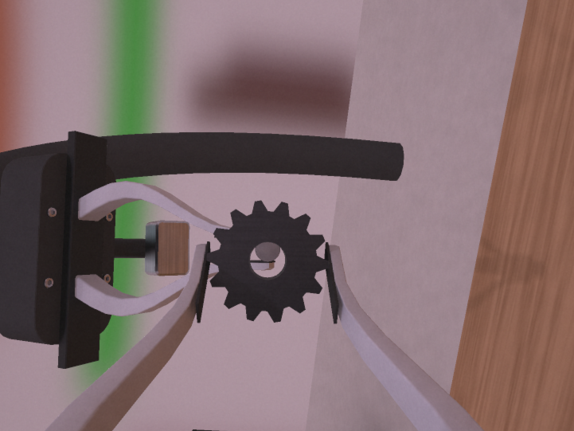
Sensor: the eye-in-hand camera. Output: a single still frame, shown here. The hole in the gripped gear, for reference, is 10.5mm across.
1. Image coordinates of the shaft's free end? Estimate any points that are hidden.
(267,249)
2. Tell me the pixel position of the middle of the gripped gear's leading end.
(267,259)
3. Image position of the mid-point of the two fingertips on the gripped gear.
(267,250)
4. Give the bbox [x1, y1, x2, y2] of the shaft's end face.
[255, 237, 279, 261]
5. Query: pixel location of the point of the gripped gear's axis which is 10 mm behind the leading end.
(267,260)
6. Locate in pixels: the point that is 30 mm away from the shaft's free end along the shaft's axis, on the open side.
(267,249)
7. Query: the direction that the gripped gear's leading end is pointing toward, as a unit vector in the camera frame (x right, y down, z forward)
[-0.01, 0.09, 1.00]
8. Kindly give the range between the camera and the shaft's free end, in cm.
19.7 cm
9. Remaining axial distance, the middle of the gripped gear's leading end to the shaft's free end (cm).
Unclear when looking along the axis: about 2.70 to 4.80 cm. A look from the side would settle it.
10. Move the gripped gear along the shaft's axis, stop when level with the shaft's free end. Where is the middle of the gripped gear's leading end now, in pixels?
(267,257)
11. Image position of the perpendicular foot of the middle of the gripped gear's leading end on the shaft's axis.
(267,249)
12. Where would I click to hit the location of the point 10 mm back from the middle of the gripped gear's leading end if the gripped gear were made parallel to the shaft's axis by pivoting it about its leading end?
(267,260)
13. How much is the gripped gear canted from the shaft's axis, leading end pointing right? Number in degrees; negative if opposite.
0
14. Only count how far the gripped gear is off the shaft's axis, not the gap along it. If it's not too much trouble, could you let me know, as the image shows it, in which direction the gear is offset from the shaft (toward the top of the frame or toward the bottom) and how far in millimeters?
Toward the bottom of the frame, 3.0 mm
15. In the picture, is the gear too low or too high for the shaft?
It's too low in the picture.
